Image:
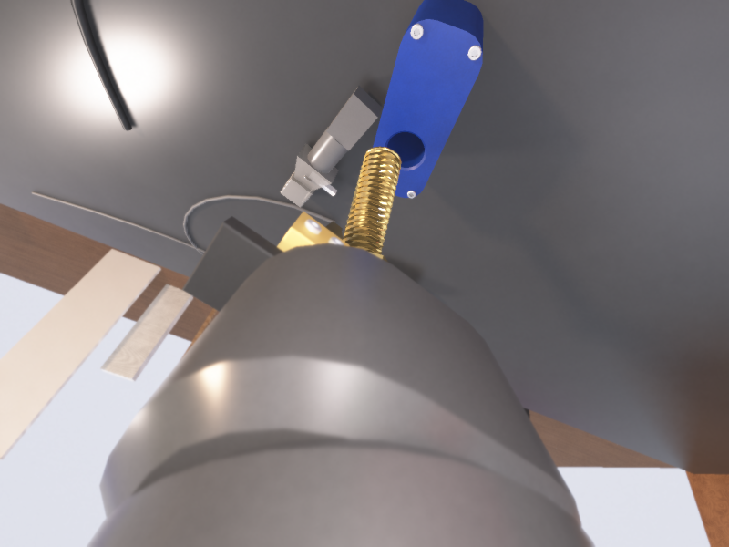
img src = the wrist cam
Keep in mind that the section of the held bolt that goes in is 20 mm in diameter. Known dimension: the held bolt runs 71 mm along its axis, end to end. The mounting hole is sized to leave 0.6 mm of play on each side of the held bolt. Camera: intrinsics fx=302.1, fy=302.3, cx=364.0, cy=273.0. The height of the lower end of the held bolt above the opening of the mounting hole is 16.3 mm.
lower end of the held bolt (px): [383, 159]
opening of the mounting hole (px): [405, 151]
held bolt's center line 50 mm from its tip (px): [362, 245]
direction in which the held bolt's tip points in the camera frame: [0.22, -0.93, 0.30]
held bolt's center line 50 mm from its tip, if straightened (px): [359, 224]
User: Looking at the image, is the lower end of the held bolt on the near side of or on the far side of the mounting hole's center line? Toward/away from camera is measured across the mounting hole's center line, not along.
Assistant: near side
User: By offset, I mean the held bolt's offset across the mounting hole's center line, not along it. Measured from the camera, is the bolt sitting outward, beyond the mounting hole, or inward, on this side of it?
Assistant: Inward
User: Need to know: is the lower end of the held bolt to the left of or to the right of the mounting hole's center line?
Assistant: left
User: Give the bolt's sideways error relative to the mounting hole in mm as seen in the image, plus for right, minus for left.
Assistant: -9.9 mm
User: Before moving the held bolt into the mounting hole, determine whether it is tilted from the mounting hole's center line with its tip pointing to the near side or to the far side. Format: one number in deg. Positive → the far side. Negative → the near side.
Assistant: -18
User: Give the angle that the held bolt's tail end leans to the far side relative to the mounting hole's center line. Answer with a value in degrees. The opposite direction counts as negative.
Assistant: 18
